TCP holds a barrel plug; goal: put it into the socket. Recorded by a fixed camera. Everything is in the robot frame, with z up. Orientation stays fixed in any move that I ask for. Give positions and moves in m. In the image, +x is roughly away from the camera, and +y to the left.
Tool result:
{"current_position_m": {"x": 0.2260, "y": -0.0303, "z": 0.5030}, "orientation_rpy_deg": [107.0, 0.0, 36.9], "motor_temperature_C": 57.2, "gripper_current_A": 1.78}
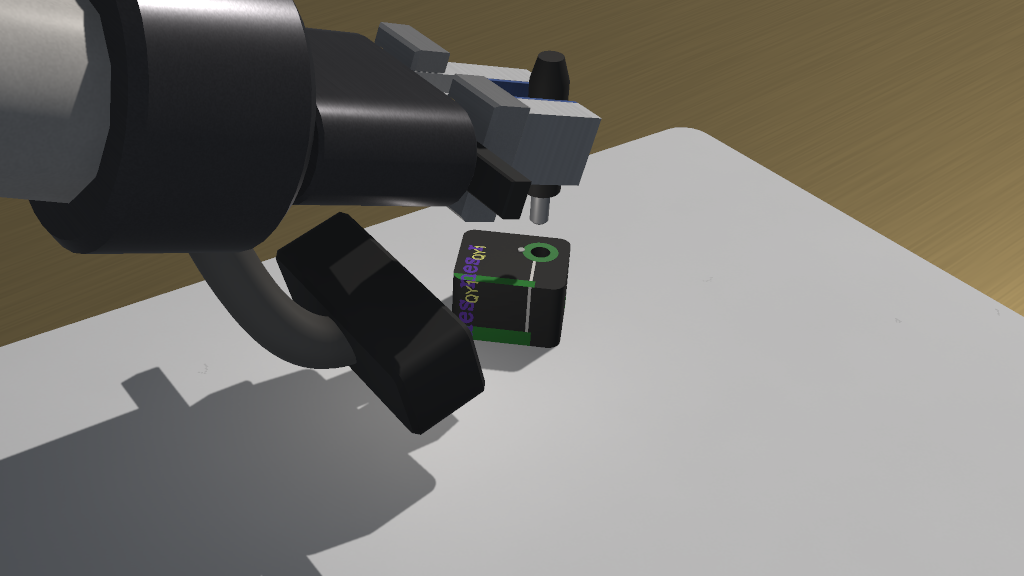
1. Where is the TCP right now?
{"x": 0.2260, "y": -0.0303, "z": 0.5030}

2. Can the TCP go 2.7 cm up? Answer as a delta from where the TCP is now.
{"x": 0.0000, "y": 0.0000, "z": 0.0270}

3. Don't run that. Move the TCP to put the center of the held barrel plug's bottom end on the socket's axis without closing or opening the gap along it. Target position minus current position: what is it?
{"x": 0.0066, "y": -0.0014, "z": 0.0000}
